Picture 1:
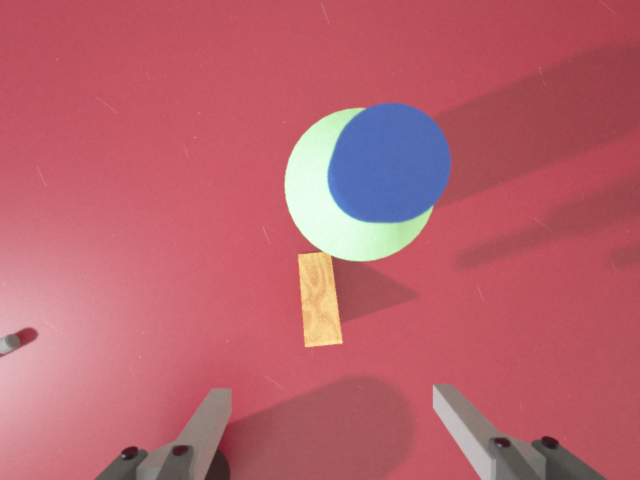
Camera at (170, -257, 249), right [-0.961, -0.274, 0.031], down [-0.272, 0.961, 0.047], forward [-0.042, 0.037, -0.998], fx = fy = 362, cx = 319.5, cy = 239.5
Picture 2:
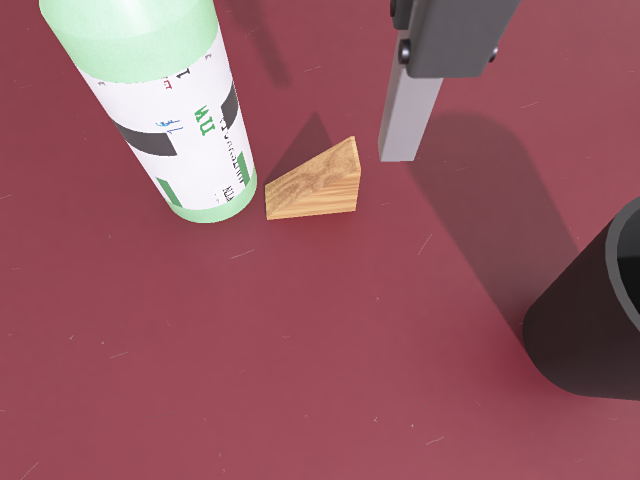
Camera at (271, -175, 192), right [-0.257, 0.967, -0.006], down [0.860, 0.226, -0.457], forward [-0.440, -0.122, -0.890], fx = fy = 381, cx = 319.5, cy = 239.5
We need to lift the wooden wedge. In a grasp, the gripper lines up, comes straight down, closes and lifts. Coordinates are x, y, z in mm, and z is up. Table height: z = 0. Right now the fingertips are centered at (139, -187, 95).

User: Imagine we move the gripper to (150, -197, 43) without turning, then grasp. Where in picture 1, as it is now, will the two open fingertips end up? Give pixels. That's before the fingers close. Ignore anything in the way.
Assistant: (236, 334) and (388, 332)

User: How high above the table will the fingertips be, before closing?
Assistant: 43 mm

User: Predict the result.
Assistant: The fingers miss it, and close on air.

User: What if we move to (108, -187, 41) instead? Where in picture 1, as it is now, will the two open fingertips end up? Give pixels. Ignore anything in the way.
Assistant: (303, 368) and (451, 366)

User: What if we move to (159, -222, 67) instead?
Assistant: (223, 297) and (397, 295)

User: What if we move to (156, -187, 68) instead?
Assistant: (210, 365) and (383, 362)
